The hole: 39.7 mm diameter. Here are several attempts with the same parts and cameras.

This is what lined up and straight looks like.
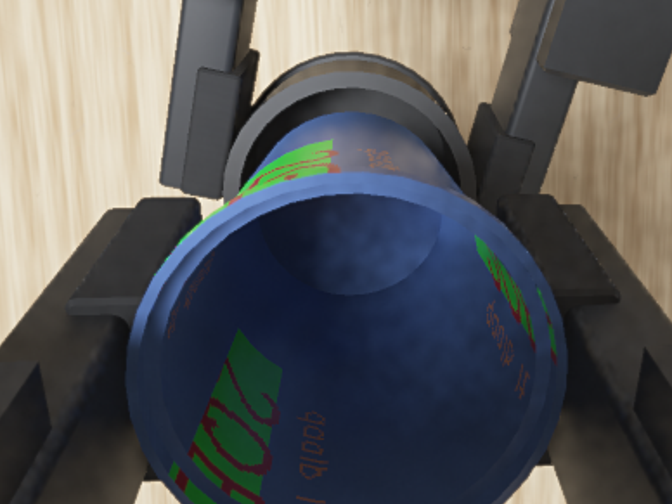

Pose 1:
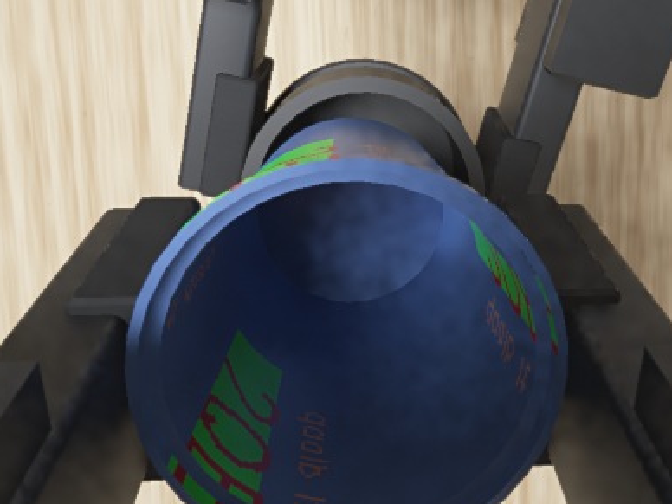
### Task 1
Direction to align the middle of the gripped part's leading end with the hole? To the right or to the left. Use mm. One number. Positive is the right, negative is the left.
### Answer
2

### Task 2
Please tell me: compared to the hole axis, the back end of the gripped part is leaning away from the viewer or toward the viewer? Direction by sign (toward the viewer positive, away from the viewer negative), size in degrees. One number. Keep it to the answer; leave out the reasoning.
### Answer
1

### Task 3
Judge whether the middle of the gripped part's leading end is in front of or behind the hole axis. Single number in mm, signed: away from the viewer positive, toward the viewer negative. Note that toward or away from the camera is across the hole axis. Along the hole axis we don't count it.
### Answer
0

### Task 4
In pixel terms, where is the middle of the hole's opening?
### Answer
(364, 198)

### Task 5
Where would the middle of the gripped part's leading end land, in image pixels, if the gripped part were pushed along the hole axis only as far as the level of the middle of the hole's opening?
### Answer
(351, 198)

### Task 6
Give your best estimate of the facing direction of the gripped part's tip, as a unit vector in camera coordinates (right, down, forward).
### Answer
[-0.08, -0.20, 0.98]

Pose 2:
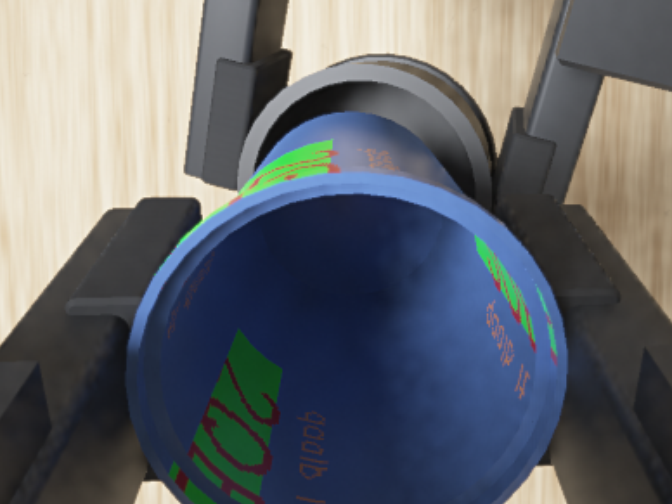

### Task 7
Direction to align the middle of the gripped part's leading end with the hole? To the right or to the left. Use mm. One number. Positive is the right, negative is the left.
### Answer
1

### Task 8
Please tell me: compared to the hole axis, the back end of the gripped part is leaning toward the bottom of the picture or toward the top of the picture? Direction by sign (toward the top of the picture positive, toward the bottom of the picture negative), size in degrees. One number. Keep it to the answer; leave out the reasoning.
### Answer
-4

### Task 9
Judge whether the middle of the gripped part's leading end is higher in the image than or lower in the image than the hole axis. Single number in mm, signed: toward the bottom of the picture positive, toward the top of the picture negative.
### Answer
2

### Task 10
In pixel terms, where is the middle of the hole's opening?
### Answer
(361, 194)

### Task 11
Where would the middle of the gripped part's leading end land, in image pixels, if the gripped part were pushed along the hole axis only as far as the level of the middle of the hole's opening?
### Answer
(355, 203)

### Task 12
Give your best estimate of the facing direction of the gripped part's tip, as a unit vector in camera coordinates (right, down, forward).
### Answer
[-0.08, -0.24, 0.97]

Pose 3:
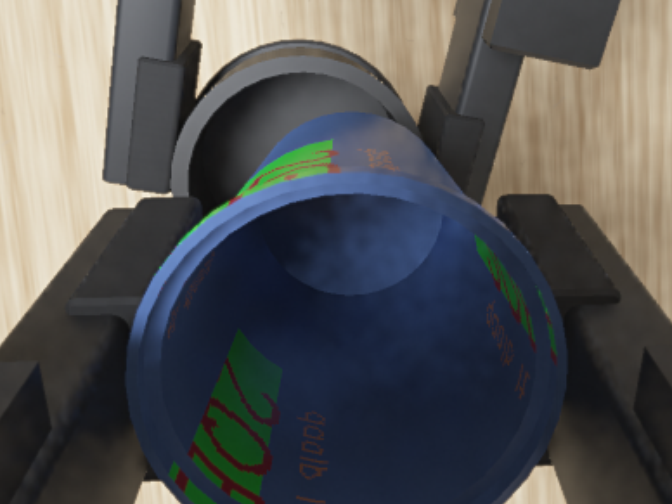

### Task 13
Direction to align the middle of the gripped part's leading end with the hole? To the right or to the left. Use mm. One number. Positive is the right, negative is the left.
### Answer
-7

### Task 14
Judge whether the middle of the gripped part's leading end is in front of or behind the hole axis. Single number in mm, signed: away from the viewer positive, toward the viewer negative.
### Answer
4

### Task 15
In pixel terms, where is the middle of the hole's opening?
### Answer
(304, 184)

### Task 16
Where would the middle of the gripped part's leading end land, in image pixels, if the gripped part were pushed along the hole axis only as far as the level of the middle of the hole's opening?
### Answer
(348, 197)

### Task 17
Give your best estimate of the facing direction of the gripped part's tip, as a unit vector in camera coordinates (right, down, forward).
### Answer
[-0.08, -0.24, 0.97]

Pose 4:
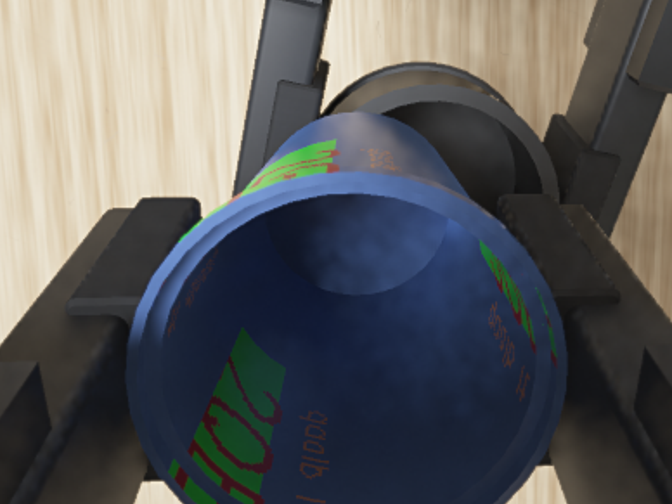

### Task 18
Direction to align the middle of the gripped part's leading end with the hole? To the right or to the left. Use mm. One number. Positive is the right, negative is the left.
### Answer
12

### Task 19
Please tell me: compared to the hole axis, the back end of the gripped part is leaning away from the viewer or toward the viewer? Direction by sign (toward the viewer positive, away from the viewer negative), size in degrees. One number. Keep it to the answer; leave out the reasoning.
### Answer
0

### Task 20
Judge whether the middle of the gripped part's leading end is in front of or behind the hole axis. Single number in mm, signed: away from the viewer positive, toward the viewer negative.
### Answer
-4

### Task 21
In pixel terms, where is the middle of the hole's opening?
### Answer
(431, 214)

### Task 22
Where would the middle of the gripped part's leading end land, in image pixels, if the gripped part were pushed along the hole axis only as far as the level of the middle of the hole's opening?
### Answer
(357, 207)

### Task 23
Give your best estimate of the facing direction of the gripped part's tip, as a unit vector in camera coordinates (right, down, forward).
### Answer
[-0.06, -0.23, 0.97]

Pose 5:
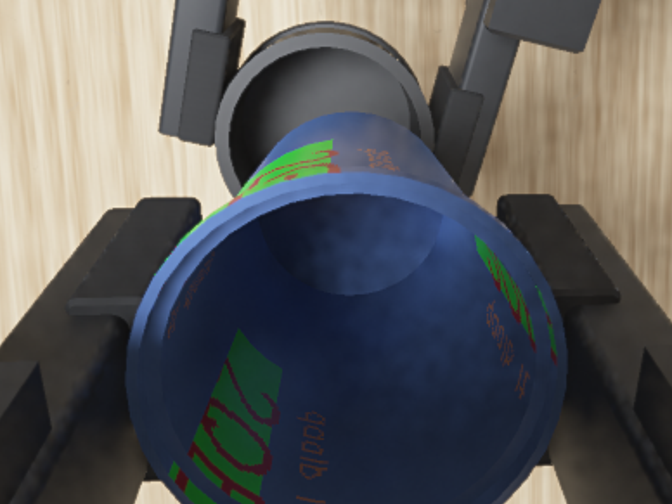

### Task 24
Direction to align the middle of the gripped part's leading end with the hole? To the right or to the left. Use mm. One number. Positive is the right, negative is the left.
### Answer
-4

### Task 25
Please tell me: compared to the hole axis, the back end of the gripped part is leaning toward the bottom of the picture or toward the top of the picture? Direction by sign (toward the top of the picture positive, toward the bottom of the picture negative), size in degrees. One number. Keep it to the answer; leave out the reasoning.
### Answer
0

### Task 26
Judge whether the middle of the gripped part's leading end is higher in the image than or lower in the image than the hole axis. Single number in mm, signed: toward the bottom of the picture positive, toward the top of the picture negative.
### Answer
5

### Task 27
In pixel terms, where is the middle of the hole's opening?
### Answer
(326, 143)

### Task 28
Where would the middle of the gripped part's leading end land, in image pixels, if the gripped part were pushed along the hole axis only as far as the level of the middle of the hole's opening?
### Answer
(348, 168)

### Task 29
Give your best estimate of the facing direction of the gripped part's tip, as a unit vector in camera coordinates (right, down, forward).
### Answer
[-0.08, -0.24, 0.97]

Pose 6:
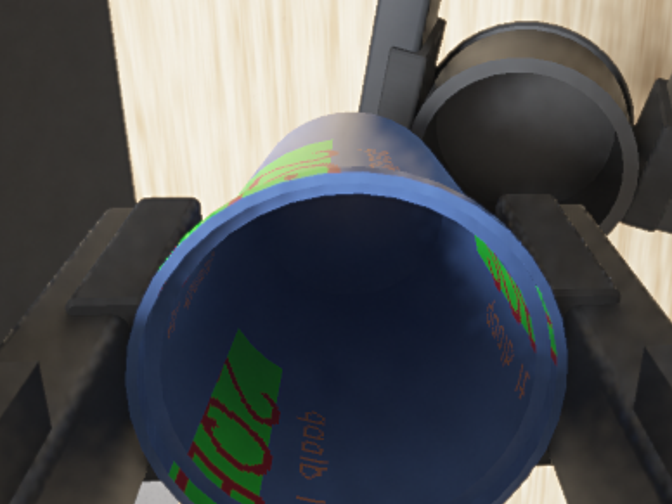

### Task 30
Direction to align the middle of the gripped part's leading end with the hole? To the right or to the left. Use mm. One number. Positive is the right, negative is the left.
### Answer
26

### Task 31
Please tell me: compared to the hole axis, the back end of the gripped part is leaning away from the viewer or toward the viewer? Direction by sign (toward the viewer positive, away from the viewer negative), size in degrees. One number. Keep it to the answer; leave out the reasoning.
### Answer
15

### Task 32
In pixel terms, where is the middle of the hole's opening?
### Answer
(518, 169)

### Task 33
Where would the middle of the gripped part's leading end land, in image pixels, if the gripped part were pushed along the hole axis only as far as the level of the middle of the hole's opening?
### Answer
(384, 151)

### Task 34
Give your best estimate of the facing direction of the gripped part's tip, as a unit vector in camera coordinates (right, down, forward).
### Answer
[-0.08, -0.24, 0.97]

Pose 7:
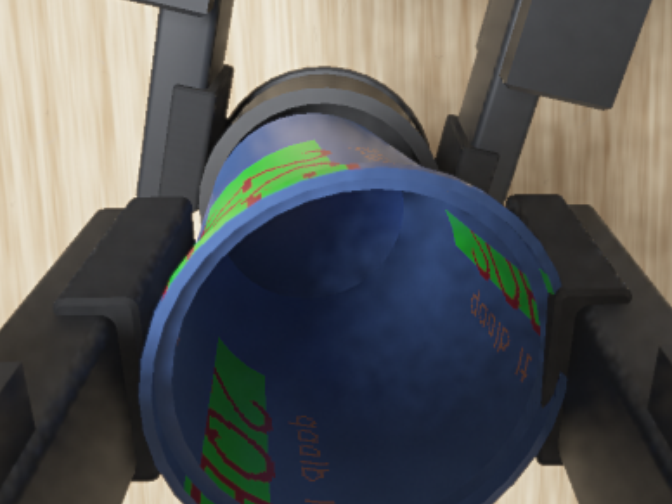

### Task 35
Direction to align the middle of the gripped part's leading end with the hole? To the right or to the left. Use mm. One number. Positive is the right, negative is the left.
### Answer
2

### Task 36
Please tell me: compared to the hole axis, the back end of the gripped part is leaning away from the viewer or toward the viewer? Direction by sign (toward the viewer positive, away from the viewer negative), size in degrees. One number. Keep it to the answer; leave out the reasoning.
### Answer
1

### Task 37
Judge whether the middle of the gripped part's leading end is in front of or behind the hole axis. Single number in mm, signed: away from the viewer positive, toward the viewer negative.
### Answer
-3

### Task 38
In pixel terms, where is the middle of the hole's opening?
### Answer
(323, 209)

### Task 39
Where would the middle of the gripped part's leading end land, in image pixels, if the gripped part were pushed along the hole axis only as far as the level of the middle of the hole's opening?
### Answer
(313, 193)

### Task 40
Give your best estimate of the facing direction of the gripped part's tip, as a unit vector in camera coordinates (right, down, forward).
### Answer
[-0.23, -0.22, 0.95]
